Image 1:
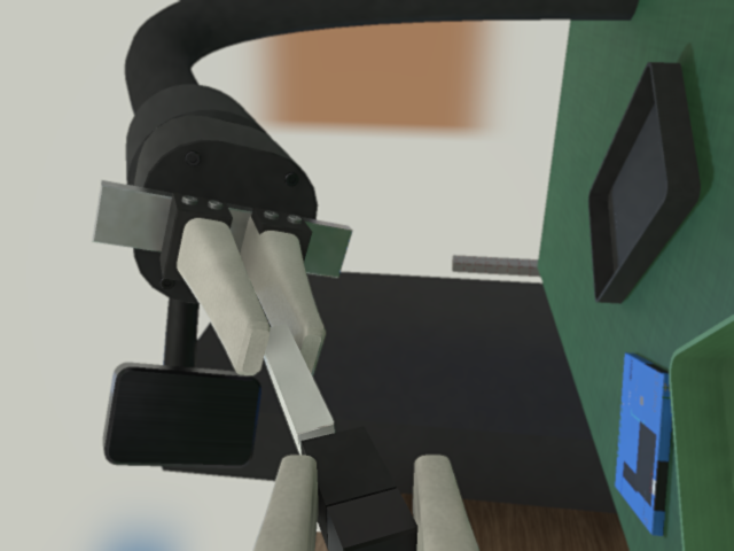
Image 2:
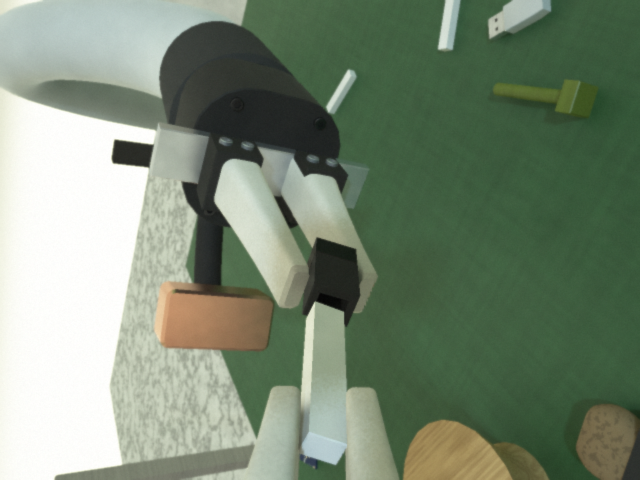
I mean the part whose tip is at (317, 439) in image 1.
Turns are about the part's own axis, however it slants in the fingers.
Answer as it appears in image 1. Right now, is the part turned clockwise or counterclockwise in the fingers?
counterclockwise
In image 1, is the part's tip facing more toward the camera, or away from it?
toward
